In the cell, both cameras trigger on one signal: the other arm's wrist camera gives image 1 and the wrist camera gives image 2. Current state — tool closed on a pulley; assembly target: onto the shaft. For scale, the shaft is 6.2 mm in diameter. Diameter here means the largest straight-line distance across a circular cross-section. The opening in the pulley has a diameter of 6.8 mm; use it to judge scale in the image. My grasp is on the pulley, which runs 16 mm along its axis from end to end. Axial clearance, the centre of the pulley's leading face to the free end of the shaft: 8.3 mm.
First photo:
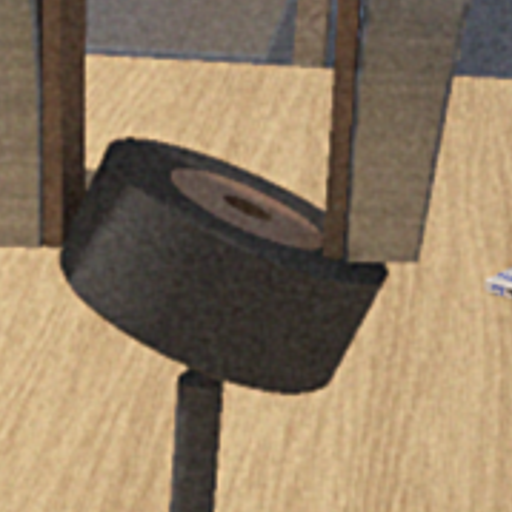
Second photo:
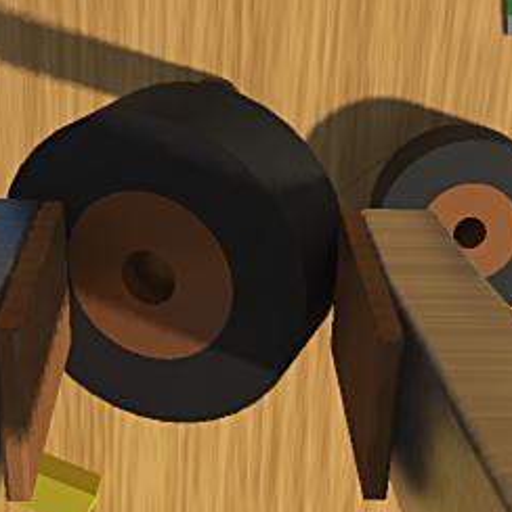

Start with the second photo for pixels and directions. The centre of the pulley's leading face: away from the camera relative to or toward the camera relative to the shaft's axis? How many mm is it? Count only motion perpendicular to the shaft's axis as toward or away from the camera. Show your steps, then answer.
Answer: The second photo: leading end at (203,230), shaft at (196,226)
The first photo: leading end at (193,319), shaft at (201,373)
Let g be the gap along the axis, d the offset away from the second photo's camera, and s the offset to the right in the second photo
s ≈ 1.0 mm
In the second photo it looks 0.3 mm out along the axis: 0.3 g + 0.95 d - 0.01 s = 0.3
In the first photo it looks 6.8 mm out along the axis: 0.92 g + 0.38 d + 0.08 s = 6.8
Solving: g = 8.2 mm, d = -2.3 mm
Final answer: Toward, 2.3 mm

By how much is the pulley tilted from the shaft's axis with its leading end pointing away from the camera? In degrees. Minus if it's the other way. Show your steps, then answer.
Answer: Leading end at (203,230)
10 mm back along its center line: (170,259)
If it were straight, that would be at (200,256)
The difference has a component of 9.2 px away from the camera
At about 7.99 px/mm, that's 9.2 / 7.99 = 1.2 mm
Its tail end leans asin(1.2 / 10) = 7° that way, so its leading end points toward the camera
Final answer: -7
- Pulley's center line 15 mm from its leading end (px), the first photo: (245,213)
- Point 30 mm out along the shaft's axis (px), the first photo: (216,147)
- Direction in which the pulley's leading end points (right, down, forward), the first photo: [-0.37, 0.82, 0.44]
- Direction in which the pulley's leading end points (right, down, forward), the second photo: [0.31, -0.43, 0.85]
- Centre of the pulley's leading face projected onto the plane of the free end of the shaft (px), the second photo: (206,211)
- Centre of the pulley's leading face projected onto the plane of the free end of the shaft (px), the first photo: (189,378)
